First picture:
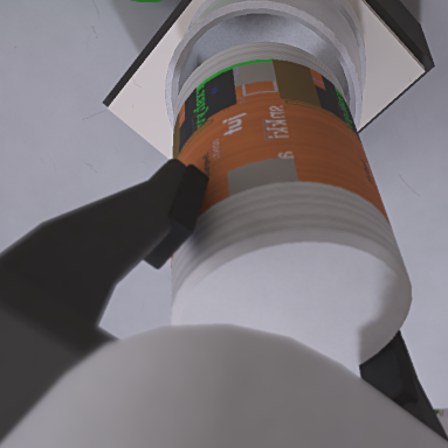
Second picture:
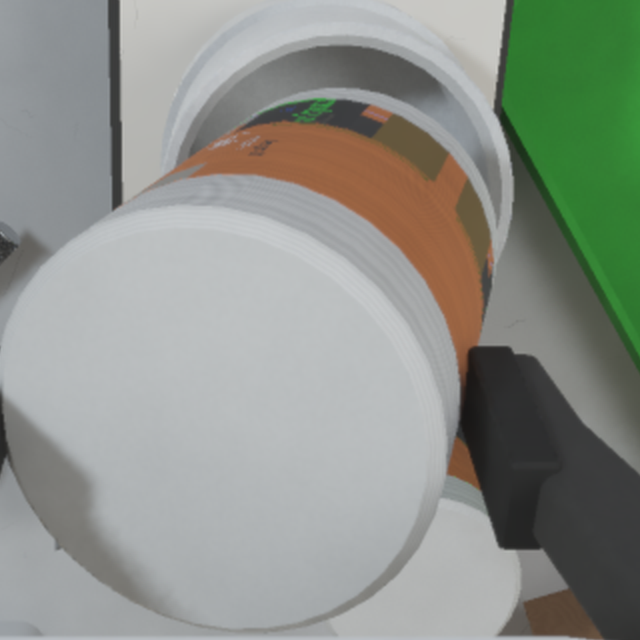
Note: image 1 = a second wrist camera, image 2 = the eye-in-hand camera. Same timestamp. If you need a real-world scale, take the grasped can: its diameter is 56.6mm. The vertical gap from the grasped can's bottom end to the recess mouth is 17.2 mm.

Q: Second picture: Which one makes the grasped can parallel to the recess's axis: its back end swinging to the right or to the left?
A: right

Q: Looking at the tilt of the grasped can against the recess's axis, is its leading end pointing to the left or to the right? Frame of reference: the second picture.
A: right

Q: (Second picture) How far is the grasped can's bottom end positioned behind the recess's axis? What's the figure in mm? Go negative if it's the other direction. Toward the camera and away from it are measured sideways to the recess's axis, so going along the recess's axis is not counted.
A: 2.1

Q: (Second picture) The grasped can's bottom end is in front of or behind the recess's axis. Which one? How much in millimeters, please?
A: behind, 2.1 mm
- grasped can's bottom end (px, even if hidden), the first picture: (261, 122)
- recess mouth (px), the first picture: (262, 107)
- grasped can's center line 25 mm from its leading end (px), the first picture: (268, 168)
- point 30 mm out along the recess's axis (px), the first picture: (251, 143)
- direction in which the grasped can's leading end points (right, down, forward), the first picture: [-0.12, -0.73, 0.67]
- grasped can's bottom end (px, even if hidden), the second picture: (341, 243)
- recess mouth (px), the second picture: (335, 207)
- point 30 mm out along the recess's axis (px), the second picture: (348, 251)
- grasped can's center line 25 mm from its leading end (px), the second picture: (312, 286)
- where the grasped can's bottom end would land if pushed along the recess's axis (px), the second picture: (334, 219)
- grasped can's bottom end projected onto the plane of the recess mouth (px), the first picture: (267, 102)

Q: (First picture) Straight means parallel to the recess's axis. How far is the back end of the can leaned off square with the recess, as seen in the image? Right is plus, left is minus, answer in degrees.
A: 14°

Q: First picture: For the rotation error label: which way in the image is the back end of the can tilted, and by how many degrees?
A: Right, 14°
